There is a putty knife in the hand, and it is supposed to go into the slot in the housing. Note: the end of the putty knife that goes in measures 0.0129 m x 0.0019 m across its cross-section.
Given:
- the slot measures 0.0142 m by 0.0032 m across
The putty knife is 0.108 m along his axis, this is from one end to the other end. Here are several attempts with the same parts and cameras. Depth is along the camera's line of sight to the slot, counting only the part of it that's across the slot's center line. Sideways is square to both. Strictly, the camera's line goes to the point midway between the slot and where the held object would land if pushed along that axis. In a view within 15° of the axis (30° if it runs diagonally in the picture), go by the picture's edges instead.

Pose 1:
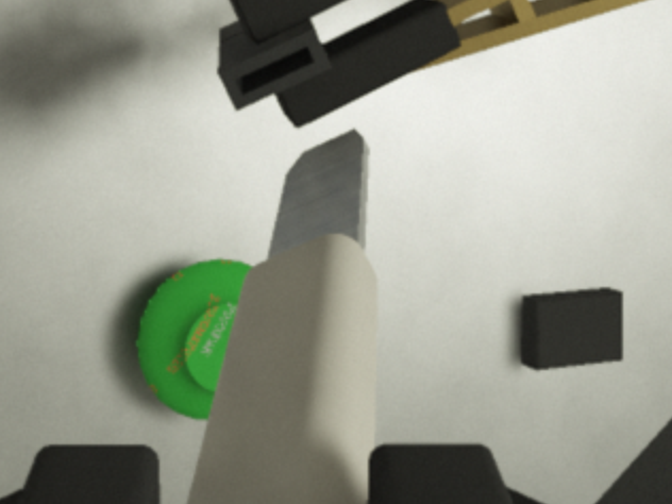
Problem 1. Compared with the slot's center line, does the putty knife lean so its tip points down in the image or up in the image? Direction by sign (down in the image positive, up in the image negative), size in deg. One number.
-5
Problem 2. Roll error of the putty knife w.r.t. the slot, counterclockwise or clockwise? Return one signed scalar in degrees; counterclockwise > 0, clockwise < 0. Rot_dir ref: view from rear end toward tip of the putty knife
3
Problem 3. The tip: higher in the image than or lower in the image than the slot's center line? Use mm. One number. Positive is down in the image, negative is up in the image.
4.9
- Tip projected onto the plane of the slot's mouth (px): (316, 97)
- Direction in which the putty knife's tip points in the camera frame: [0.11, -0.34, 0.93]

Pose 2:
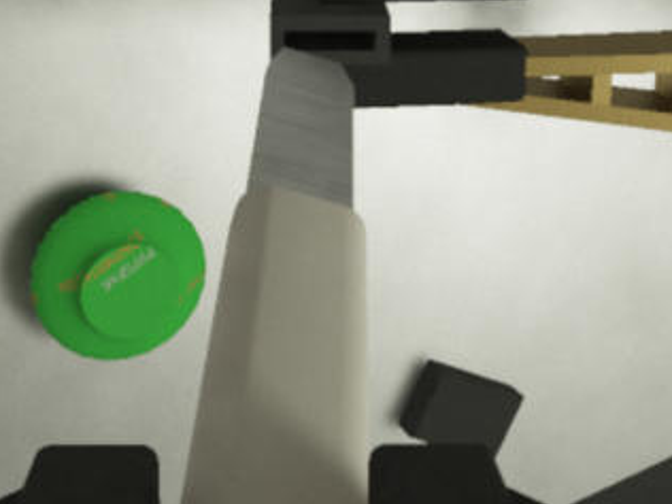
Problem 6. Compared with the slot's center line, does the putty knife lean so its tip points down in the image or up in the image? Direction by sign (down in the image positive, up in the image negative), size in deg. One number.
-11
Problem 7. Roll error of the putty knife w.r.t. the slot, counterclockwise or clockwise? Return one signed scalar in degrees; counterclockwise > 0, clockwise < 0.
-17
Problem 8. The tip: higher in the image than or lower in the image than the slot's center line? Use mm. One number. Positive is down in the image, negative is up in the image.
0.8
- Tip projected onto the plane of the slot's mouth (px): (310, 45)
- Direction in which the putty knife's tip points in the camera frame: [0.08, -0.47, 0.88]

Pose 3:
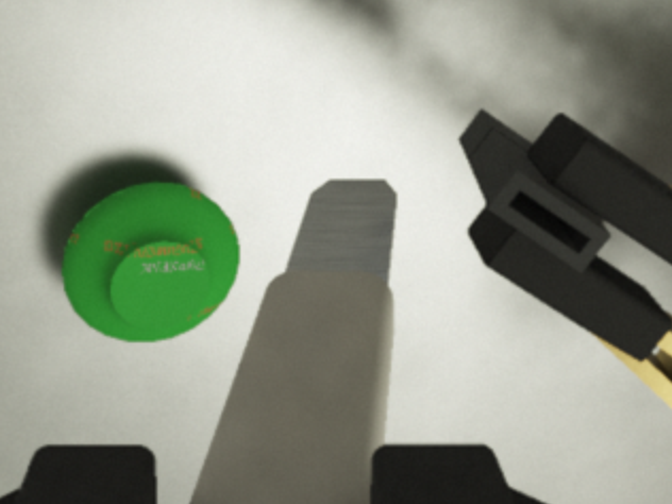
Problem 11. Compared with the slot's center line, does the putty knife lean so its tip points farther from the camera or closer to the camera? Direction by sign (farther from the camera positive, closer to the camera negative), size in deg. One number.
0
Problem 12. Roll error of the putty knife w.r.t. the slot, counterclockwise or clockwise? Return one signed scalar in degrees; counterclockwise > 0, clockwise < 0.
37
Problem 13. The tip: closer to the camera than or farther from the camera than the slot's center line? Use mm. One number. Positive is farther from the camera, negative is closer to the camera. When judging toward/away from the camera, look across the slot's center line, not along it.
-18.5
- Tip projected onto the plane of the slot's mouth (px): (356, 169)
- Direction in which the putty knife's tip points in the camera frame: [0.16, -0.28, 0.95]
